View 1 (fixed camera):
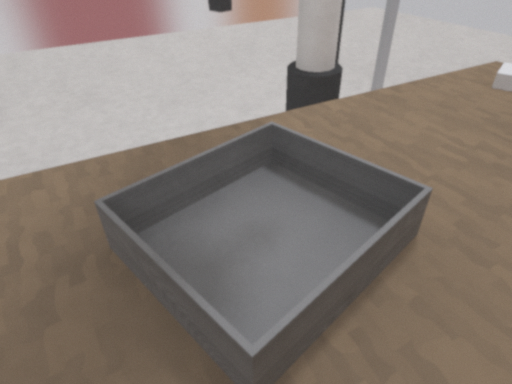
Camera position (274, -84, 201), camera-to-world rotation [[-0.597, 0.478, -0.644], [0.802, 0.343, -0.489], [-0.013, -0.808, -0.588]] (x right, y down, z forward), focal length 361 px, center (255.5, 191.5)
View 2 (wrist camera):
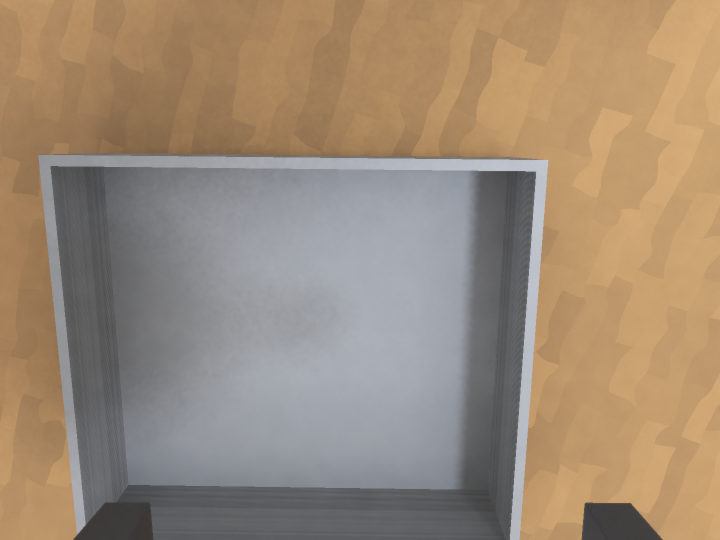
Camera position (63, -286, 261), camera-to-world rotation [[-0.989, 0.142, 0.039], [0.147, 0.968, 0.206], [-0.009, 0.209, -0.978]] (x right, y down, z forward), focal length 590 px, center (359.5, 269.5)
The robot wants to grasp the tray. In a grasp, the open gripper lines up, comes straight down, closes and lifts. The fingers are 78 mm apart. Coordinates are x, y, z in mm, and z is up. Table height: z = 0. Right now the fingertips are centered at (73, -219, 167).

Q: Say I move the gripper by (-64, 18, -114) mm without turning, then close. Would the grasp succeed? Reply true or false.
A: false

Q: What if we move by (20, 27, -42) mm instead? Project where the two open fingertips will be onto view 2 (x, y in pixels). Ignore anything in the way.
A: (156, 523) and (453, 523)

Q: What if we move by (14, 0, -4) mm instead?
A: (89, 521) and (502, 521)
